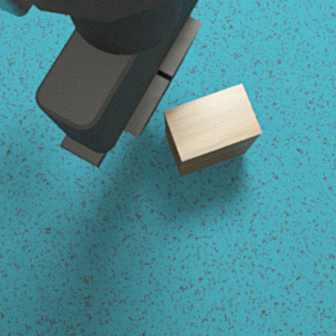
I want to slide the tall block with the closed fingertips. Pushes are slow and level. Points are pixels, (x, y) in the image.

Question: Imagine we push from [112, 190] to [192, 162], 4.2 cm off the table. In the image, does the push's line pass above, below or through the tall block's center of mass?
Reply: Below it

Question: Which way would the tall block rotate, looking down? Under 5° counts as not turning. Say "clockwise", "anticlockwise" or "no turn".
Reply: anticlockwise
